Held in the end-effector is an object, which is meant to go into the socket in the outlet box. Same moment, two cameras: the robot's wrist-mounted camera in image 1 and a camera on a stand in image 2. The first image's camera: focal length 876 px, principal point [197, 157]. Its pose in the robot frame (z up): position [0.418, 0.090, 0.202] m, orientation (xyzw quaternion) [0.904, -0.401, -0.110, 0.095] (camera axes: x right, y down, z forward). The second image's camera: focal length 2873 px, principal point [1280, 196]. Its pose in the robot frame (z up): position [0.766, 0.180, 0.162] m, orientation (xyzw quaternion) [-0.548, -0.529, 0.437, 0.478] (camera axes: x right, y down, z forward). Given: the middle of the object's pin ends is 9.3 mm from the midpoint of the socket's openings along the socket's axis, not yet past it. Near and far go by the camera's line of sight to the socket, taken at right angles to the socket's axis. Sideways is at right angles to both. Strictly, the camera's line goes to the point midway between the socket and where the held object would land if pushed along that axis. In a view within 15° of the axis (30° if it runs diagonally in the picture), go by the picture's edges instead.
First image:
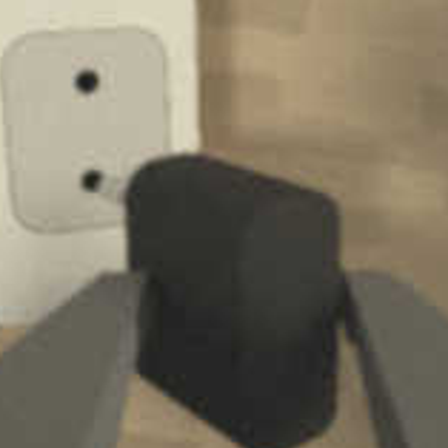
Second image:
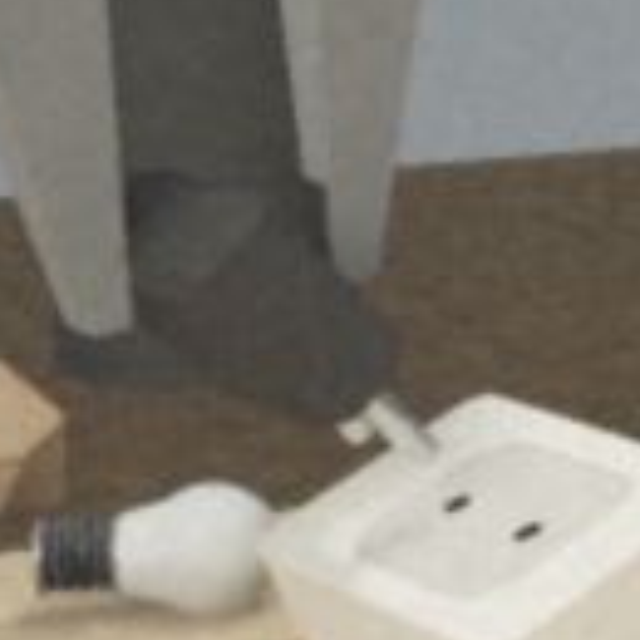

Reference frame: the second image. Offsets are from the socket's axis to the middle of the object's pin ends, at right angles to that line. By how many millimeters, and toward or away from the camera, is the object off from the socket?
16.0 mm away from the camera.
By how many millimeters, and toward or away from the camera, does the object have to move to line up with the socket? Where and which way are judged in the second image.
16.0 mm toward the camera.
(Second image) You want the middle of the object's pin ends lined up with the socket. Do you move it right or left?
Right
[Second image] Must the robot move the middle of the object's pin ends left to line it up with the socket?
No
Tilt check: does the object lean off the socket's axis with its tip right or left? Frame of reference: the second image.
Right
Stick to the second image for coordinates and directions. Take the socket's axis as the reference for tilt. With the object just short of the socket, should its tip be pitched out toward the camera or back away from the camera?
Out toward the camera
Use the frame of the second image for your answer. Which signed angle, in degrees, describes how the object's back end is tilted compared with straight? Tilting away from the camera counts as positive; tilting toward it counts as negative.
-7.7°
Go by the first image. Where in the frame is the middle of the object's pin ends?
[110, 236]
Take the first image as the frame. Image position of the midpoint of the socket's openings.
[90, 132]
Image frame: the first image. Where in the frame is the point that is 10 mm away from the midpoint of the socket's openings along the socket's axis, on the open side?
[100, 144]
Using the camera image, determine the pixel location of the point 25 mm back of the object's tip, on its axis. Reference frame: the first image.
[192, 278]
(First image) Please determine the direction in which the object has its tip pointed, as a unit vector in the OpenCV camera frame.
[-0.60, -0.19, 0.78]
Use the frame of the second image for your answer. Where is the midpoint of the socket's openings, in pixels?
[492, 517]
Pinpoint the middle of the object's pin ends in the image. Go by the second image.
[397, 444]
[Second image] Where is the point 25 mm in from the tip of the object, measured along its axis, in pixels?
[282, 338]
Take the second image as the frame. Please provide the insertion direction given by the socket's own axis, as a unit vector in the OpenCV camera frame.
[0.26, 0.86, 0.43]
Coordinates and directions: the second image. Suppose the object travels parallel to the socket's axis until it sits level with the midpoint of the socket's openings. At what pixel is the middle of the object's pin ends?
[422, 496]
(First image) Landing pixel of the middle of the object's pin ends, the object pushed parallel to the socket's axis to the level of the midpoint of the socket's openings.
[100, 221]
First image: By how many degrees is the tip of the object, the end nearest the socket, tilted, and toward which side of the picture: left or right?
19.9° to the left
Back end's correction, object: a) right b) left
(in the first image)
b
